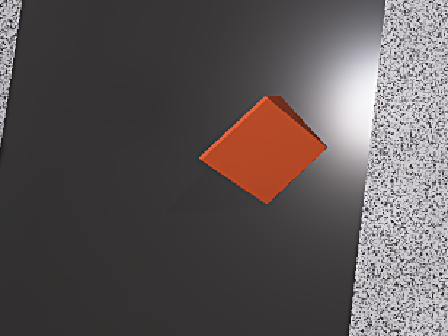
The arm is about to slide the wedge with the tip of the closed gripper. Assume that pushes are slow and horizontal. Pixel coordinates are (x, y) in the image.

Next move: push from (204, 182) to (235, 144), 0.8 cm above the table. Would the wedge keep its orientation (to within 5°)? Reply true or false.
false
